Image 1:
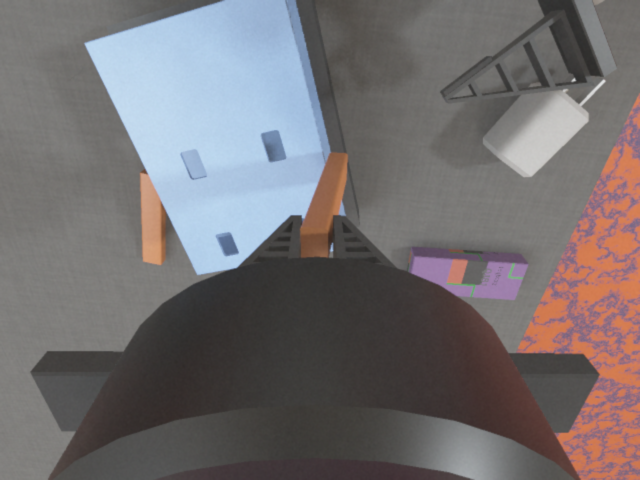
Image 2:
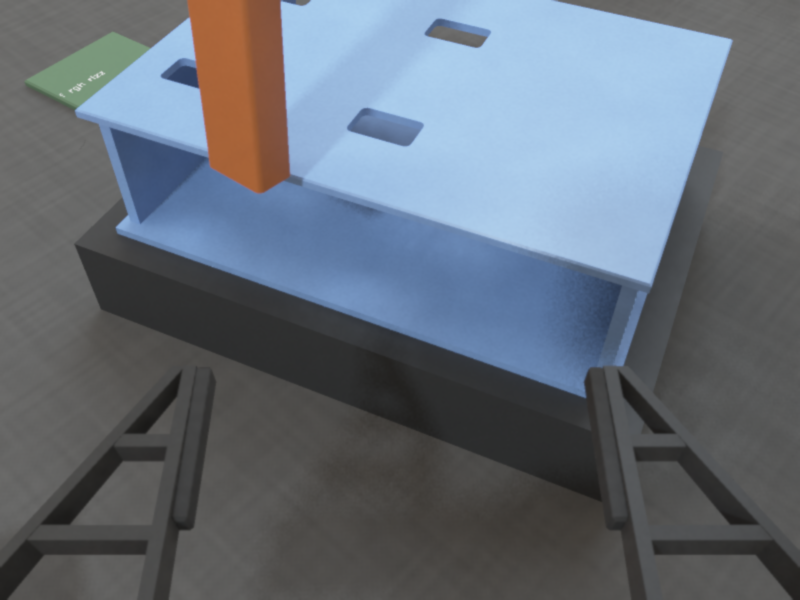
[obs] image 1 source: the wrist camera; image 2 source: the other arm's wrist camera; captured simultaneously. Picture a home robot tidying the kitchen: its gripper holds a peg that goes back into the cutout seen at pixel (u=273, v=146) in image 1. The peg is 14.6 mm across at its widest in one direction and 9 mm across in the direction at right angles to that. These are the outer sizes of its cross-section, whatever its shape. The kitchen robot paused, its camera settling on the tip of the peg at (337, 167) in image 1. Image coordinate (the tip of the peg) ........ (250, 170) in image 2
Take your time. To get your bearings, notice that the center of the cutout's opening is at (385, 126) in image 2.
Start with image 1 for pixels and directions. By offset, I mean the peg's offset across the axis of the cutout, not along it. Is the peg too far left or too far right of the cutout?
right
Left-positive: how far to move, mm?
33 mm
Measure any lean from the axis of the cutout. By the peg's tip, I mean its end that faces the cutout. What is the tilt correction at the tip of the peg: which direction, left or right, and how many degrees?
Left, 5°
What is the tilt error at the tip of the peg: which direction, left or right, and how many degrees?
Right, 5°
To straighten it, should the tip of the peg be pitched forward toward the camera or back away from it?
The tip should be pitched back away from the camera.
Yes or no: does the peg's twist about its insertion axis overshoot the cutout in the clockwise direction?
Yes
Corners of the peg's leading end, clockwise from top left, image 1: (328, 152), (347, 153), (346, 181), (328, 180)
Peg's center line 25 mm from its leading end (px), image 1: (331, 187)
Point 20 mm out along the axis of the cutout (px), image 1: (266, 159)
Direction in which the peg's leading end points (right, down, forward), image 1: [0.14, -0.51, 0.84]
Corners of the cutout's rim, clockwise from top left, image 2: (363, 106), (426, 123), (408, 148), (344, 129)
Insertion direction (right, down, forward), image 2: [-0.01, 0.67, 0.74]
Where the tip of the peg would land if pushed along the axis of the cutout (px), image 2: (252, 185)
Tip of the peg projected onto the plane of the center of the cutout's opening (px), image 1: (337, 164)
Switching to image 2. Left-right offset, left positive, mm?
28 mm
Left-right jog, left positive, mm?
-28 mm
